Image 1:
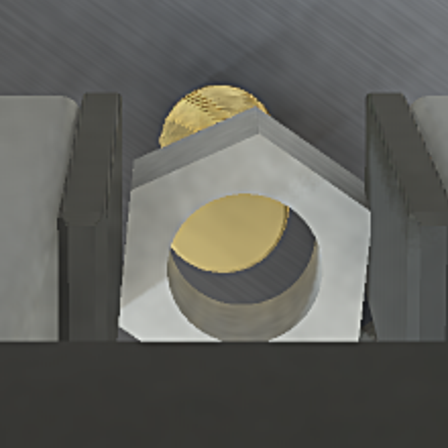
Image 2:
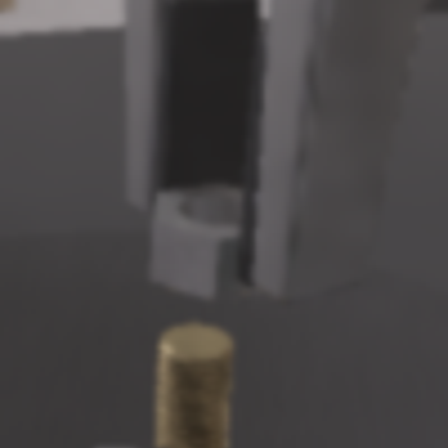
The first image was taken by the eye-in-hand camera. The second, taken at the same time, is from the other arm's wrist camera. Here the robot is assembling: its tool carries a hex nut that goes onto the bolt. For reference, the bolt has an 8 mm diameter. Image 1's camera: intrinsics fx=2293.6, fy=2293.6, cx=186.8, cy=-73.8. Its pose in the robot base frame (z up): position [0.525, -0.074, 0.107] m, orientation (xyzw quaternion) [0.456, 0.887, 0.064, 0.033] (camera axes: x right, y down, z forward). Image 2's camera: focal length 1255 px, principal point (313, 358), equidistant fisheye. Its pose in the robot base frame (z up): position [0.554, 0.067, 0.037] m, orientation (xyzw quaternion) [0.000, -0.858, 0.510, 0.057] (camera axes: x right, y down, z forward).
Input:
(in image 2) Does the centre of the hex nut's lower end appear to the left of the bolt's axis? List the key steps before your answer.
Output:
Leading end at (214, 271), bolt at (196, 341)
Gap along the axis ≈ 8.3 mm
Pushed straight on, it lands at (209, 342)
Its miss has a component of 12.5 px right
Scale that way ≈ 9.39 px/mm
Offset = 12.5 / 9.39 = 1.3 mm
Answer: no
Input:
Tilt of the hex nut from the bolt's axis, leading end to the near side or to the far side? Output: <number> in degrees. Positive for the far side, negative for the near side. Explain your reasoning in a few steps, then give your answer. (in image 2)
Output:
Leading end at (214, 271)
10 mm back along its center line: (220, 180)
If it were straight, that would be at (220, 180)
The difference has a component of 0.0 px to the far side
At about 3.5 px/mm, that's 0.0 / 3.5 = 0.0 mm
Its rear end leans asin(0.0 / 10) = 0° that way
Answer: 0
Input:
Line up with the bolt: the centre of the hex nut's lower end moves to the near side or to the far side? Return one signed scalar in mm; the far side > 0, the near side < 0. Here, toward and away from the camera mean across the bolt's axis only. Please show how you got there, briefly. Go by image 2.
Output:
Image 2: leading end at (214, 271), bolt at (196, 341)
Image 1: leading end at (241, 233), bolt at (223, 211)
Let g be the gap along the axis, d the offset away from image 2's camera, and s the offset to the right in image 2
s ≈ 1.3 mm
In image 2 it looks 7.3 mm out along the axis: 0.88 g + 0.47 d = 7.3
In image 1 it looks 1.0 mm across the axis (right is positive): -0.77 d + 0.64 s = 1.0
Solving: g = 8.4 mm, d = -0.2 mm
Answer: 0.2
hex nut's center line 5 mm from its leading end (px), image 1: (244, 259)
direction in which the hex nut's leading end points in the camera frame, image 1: [0.00, -0.14, 0.99]
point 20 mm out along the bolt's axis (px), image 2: (208, 163)
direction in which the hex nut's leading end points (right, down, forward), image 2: [-0.10, 0.88, 0.47]
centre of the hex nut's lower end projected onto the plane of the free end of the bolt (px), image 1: (238, 195)
